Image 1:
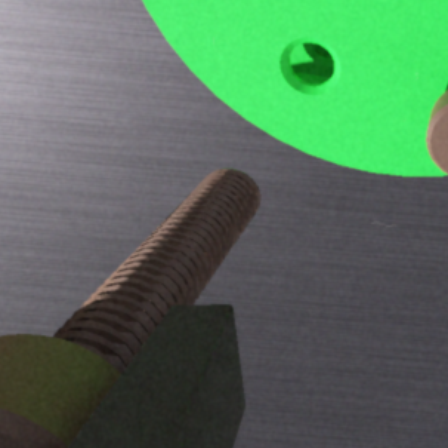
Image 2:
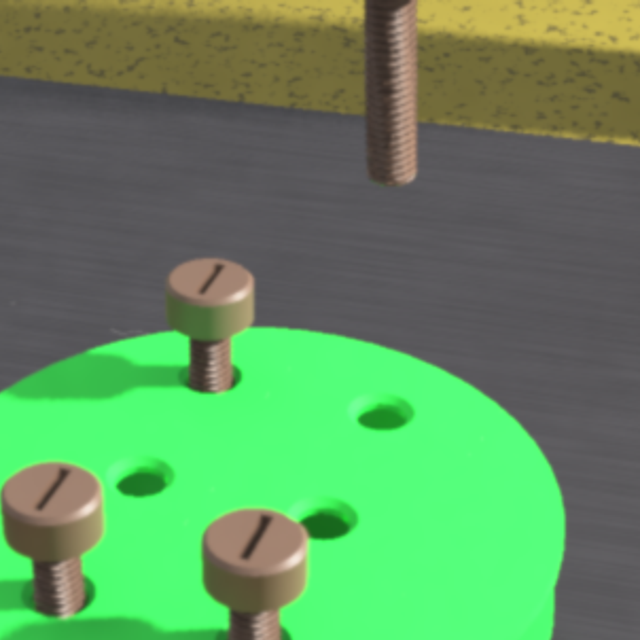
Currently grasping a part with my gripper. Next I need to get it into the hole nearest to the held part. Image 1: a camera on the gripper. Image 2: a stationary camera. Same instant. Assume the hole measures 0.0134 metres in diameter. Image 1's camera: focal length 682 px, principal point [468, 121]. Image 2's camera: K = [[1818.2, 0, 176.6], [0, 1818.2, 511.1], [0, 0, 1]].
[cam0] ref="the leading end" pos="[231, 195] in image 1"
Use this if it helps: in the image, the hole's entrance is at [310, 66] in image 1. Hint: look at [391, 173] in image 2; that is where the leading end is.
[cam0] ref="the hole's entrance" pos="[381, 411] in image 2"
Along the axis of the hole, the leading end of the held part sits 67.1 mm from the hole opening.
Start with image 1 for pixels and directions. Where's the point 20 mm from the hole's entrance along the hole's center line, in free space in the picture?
[291, 94]
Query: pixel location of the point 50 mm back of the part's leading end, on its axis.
[99, 356]
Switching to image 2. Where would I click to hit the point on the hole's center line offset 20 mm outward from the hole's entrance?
[385, 346]
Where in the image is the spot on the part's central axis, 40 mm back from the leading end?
[390, 21]
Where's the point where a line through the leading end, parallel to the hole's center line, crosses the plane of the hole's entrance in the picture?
[378, 407]
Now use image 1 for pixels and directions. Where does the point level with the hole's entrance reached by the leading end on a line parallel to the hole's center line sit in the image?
[314, 72]
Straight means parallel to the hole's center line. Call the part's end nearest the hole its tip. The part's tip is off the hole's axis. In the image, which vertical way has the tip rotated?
Down
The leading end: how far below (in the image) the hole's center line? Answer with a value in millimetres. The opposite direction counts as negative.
2
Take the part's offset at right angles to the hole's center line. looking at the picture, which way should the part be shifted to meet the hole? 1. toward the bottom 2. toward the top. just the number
2
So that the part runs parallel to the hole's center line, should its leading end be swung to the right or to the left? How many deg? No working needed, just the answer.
right, 2°
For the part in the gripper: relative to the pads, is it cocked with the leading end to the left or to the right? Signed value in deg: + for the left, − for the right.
0
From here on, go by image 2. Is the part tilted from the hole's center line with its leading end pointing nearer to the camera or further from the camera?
further
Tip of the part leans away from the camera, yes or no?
Yes
